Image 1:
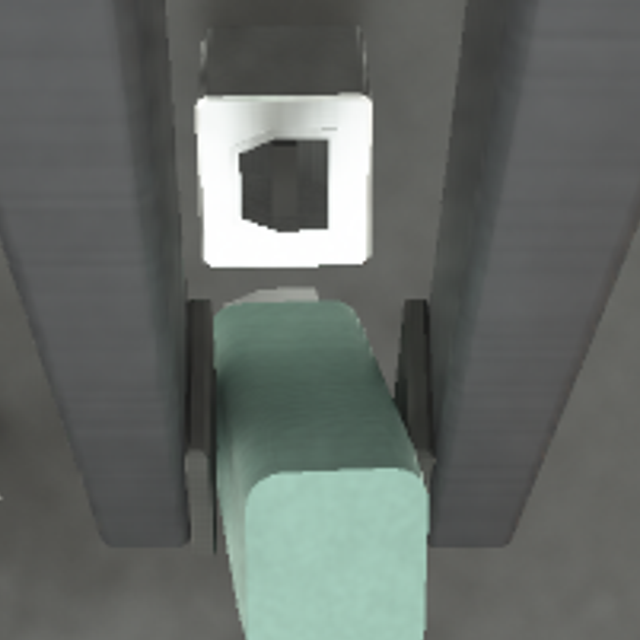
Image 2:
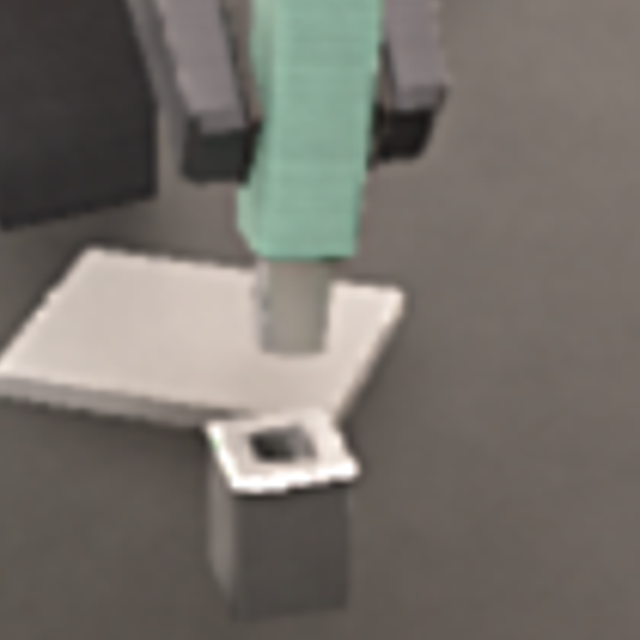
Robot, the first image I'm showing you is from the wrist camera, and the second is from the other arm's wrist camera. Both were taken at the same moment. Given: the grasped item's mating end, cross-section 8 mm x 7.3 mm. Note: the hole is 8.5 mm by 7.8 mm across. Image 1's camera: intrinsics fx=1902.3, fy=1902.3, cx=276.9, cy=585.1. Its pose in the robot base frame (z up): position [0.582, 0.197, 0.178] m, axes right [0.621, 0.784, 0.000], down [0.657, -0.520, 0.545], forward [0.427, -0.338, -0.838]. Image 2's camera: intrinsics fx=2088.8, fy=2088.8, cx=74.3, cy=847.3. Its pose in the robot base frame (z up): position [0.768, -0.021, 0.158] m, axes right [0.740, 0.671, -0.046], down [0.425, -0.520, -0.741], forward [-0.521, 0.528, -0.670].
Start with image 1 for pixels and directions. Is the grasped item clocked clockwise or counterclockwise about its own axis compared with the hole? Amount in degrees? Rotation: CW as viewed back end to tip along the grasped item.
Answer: 0.8 deg clockwise
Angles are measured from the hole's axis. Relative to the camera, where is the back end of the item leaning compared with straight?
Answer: Toward the camera
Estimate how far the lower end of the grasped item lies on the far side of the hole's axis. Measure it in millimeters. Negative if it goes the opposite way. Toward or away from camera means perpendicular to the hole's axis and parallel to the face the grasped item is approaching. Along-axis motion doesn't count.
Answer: 6
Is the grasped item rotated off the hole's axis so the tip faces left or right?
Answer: left
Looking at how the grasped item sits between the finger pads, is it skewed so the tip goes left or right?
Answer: left
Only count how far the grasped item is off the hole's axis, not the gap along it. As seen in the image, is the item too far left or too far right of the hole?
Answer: Too far left
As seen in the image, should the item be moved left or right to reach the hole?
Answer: Right
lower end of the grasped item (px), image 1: (269, 335)
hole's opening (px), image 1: (284, 185)
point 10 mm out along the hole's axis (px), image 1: (285, 230)
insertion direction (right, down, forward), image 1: [0.00, -0.55, 0.84]
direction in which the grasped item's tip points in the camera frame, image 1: [-0.10, -0.45, 0.89]
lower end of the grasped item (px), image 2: (285, 343)
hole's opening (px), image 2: (281, 445)
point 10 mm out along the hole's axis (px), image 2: (283, 373)
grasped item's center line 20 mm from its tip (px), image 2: (301, 170)
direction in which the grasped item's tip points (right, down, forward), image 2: [-0.03, 0.82, 0.57]
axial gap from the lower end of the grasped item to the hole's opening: 17 mm
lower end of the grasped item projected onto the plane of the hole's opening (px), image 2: (282, 472)
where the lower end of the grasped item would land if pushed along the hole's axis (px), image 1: (270, 250)
